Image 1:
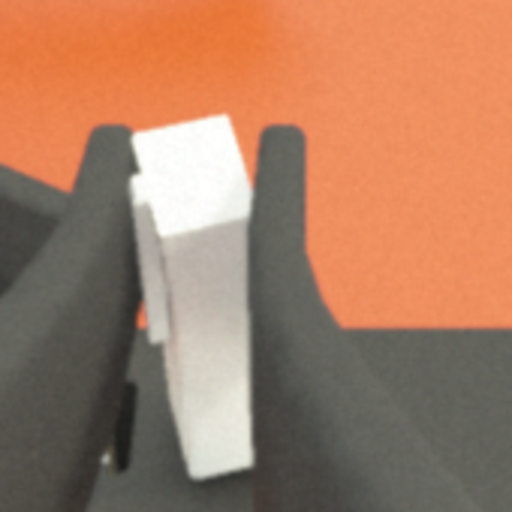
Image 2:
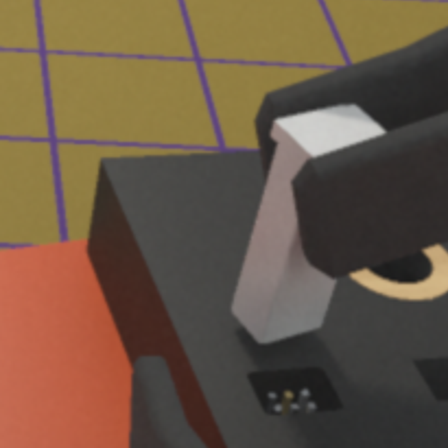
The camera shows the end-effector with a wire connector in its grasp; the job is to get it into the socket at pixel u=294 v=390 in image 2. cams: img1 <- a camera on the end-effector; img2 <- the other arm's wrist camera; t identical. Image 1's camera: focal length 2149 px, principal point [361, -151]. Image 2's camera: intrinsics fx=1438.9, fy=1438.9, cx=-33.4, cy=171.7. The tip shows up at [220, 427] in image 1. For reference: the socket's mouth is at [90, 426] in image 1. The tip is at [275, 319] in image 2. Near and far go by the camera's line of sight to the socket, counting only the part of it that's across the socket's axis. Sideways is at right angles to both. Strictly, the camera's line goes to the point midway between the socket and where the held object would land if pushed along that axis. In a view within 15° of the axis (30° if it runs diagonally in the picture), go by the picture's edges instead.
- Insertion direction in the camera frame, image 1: [0.00, 0.83, 0.56]
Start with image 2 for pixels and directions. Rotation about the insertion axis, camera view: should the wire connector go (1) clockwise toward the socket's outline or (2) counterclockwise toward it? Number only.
1
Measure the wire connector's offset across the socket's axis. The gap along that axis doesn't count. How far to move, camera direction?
9.7 mm toward the camera.
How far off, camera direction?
9.7 mm too far from the camera.
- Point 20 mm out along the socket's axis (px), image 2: [333, 252]
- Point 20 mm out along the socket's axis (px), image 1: [71, 245]
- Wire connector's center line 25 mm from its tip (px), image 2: [328, 148]
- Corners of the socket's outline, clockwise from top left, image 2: [244, 372], [322, 366], [345, 409], [265, 416]
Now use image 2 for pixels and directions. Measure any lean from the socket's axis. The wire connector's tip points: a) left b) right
a
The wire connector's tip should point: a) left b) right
b
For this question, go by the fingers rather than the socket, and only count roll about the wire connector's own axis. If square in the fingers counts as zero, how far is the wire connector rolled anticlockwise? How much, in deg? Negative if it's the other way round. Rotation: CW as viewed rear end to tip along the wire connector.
15
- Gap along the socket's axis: 1.4 mm
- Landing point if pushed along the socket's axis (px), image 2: [273, 327]
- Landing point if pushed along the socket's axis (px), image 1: [221, 439]
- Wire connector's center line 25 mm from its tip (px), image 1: [196, 199]
